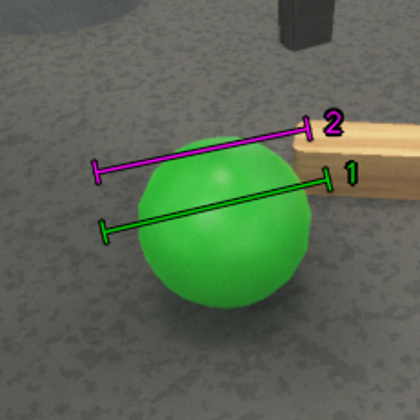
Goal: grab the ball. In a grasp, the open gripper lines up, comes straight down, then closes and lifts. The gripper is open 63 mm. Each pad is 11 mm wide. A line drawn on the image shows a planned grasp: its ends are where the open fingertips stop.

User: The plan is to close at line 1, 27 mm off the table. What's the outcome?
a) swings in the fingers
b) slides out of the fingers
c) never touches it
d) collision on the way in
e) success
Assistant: e
